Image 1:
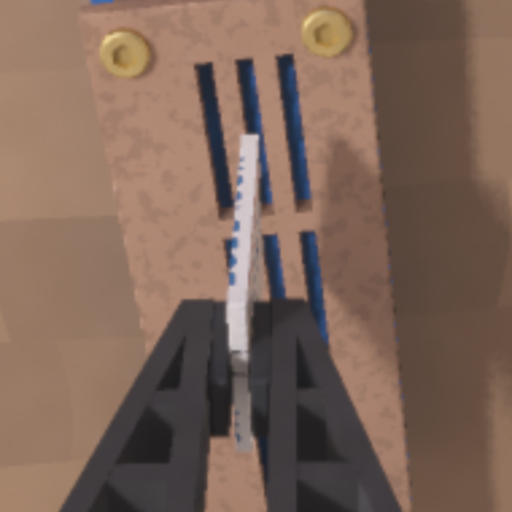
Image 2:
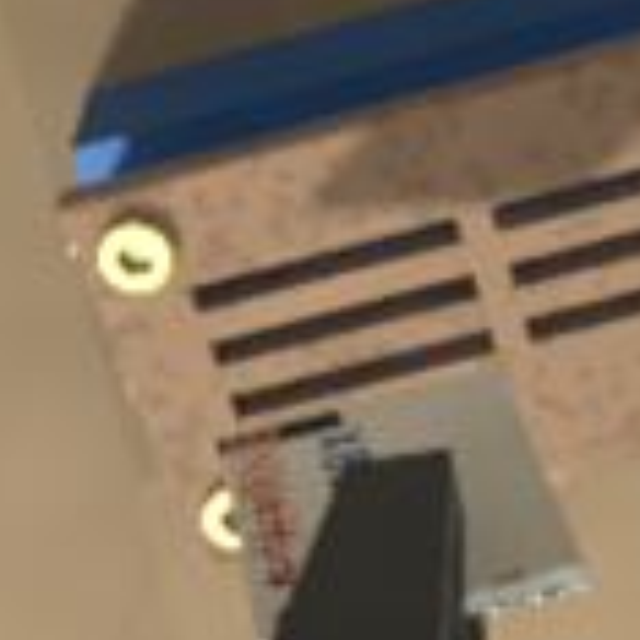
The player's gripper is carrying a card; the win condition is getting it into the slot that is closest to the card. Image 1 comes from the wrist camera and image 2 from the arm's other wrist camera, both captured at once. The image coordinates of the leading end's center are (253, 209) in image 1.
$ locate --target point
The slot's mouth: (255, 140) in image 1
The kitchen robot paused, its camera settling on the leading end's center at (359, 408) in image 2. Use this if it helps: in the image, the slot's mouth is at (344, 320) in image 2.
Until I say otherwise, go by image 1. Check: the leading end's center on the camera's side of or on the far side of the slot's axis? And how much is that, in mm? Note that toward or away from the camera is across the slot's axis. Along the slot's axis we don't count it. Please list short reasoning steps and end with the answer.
Image 1: leading end at (253, 209), slot at (255, 140)
Image 2: leading end at (359, 408), slot at (344, 320)
Let g be the gap along the axis, d the offset away from image 1's camera, and s the offset to the right in image 1
s ≈ 0.1 mm
In image 1 it looks 9.1 mm out along the axis: 0.44 g + 0.9 d = 9.1
In image 2 it looks 7.1 mm out along the axis: 0.44 g - 0.17 d - 0.88 s = 7.1
Solving: g = 17.0 mm, d = 1.8 mm
So: 1.8 mm to the far side
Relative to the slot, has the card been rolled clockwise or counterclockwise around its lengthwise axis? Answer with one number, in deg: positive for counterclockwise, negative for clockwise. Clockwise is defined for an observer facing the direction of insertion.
-6
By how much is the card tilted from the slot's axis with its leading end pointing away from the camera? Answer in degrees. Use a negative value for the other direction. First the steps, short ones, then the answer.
If it were straight, the card would be seen about 29° from end-on
It's seen about 38° from end-on
Its tail end leans 38 - 29 = 9° away from the camera, so its leading end points towards the camera
So: -9
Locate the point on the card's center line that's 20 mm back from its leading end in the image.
(245, 312)
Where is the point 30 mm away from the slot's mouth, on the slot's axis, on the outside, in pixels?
(250, 248)
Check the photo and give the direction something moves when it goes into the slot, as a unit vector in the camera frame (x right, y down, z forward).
[-0.02, -0.56, 0.83]
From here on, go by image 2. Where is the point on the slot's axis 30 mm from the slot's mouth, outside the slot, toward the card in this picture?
(335, 490)
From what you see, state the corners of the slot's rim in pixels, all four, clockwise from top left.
(208, 343), (473, 273), (481, 298), (217, 367)
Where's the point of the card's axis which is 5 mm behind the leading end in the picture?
(368, 437)
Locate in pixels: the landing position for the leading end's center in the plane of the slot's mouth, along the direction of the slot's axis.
(363, 318)
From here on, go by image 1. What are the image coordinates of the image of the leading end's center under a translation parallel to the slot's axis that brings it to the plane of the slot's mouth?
(255, 150)
